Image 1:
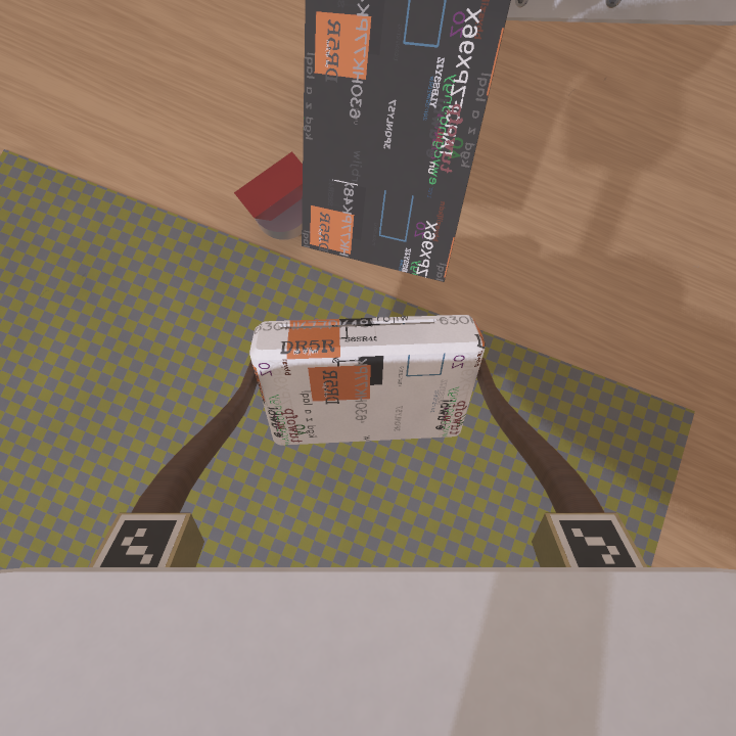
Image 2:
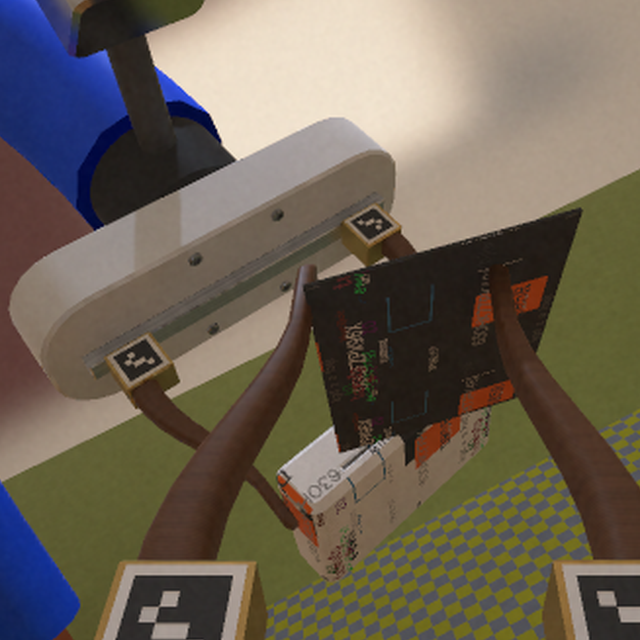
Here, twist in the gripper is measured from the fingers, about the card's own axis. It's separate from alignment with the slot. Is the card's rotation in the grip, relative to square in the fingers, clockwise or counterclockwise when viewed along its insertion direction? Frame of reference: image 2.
Counterclockwise

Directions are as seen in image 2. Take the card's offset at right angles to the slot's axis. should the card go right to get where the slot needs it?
no

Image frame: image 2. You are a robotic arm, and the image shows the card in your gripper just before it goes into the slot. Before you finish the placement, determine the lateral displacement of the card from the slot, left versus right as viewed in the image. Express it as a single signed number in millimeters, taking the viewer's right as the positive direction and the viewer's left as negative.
+6.7 mm

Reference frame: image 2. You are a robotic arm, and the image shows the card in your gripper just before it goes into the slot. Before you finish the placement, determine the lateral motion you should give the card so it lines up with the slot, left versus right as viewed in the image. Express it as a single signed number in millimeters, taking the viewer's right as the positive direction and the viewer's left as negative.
-6.7 mm

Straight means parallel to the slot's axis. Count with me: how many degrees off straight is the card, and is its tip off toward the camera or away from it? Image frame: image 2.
11 degrees, away from the camera.

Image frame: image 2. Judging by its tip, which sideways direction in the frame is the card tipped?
Left

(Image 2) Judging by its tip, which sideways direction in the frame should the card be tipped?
Right

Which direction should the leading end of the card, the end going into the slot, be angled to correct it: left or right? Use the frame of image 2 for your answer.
right

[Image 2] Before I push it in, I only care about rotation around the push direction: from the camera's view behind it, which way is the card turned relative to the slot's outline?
Clockwise

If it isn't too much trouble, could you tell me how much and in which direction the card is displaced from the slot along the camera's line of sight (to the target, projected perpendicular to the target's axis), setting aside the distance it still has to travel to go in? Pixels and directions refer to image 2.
14.2 mm toward the camera
